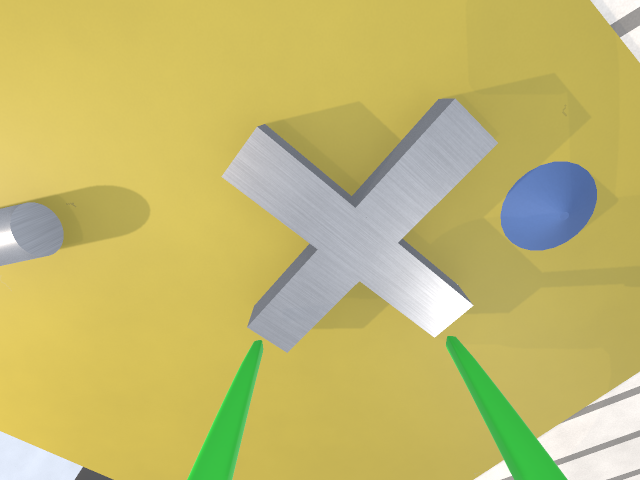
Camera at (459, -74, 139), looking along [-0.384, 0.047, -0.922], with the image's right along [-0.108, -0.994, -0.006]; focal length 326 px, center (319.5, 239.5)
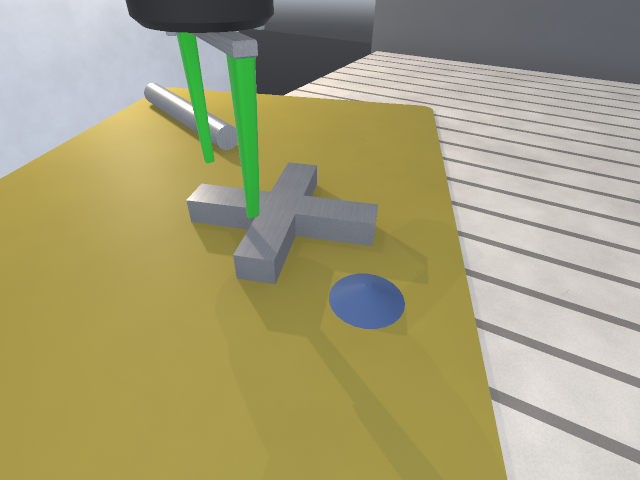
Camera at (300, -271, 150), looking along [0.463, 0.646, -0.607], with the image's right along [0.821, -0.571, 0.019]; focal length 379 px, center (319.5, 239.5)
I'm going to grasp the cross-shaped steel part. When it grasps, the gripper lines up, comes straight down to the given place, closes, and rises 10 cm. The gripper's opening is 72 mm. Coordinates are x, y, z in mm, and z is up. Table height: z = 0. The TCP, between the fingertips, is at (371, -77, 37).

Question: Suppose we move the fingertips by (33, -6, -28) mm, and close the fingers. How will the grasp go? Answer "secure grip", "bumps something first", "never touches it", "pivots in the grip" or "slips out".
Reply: secure grip

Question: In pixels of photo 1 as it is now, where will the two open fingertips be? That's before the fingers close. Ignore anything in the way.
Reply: (274, 239) and (441, 235)

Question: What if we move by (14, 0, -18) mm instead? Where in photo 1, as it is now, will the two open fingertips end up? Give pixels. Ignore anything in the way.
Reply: (264, 289) and (432, 285)

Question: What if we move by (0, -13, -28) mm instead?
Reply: (299, 302) and (452, 298)

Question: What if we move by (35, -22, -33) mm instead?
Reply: (310, 227) and (474, 222)

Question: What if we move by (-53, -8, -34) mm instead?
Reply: (304, 377) and (435, 374)

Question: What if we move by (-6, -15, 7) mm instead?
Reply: (301, 366) and (492, 362)

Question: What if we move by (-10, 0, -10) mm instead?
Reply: (270, 347) and (437, 343)
